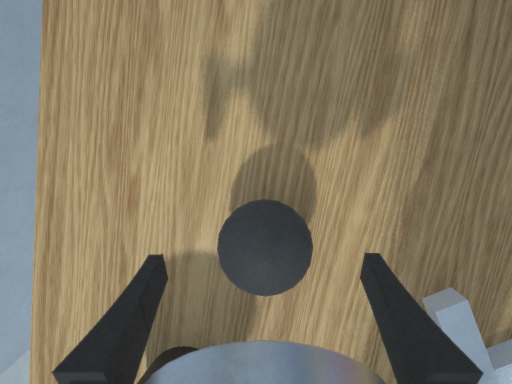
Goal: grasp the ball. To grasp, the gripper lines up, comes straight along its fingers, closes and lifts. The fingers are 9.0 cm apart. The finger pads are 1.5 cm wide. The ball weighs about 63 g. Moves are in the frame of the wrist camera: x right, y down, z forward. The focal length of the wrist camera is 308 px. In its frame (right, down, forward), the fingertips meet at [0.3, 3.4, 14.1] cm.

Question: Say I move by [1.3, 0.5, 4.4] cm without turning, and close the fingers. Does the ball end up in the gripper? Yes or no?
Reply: Yes

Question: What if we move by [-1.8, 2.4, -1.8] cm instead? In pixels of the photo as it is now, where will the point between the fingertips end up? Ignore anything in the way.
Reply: [219, 336]

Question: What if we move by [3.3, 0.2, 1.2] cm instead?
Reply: [328, 264]

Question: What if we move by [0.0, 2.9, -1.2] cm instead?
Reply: [264, 342]

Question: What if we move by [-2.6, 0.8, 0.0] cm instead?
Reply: [205, 283]

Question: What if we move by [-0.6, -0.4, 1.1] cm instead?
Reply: [250, 253]

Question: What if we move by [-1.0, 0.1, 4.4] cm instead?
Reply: [244, 249]

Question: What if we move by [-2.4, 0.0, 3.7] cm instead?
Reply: [220, 250]

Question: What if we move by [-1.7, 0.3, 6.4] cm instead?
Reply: [235, 246]
